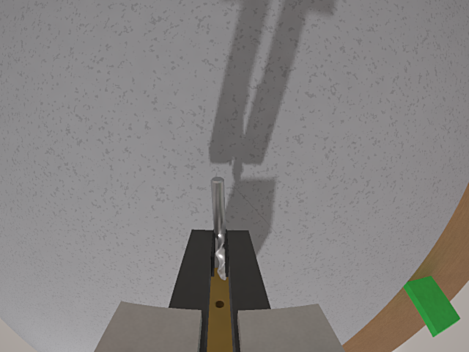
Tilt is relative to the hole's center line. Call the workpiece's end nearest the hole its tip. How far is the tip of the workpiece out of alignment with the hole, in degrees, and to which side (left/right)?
2 degrees, right

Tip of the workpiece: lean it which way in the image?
Left

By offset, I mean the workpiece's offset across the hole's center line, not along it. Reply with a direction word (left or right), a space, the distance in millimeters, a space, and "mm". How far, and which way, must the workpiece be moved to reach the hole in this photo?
left 2 mm

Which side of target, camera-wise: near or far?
Far.

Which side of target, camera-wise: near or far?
Far.
